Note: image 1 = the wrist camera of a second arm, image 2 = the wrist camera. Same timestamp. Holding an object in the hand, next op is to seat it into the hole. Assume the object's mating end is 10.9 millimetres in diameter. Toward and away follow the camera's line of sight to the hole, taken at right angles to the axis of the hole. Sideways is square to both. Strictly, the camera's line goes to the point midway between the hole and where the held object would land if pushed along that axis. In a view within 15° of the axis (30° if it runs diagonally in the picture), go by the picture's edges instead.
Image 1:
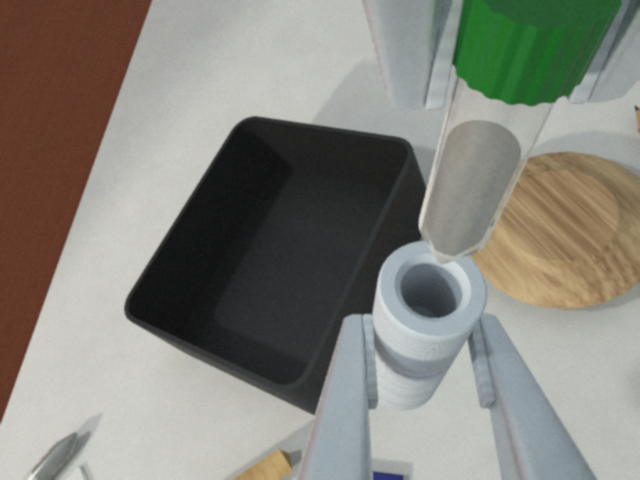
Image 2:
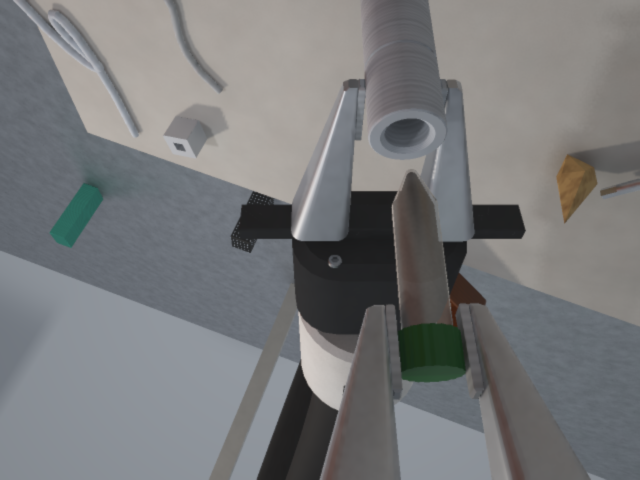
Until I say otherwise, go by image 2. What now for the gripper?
It's lined up and straight, so guide it straight in.
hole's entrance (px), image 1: x=432, y=286
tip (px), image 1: x=443, y=256
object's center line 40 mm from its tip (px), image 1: x=511, y=70
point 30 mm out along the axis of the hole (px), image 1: x=467, y=190
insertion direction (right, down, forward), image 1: [0.02, 0.52, 0.86]
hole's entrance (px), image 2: x=407, y=136
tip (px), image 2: x=411, y=172
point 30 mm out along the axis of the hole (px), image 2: x=417, y=239
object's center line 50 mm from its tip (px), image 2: x=431, y=373
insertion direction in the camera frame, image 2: [0.00, -0.88, 0.48]
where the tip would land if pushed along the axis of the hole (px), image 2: x=407, y=136
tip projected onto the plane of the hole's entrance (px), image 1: x=432, y=286

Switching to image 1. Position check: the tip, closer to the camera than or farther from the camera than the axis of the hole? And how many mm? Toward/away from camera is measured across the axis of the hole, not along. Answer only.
0 mm

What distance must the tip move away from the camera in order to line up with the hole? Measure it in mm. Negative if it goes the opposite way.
0
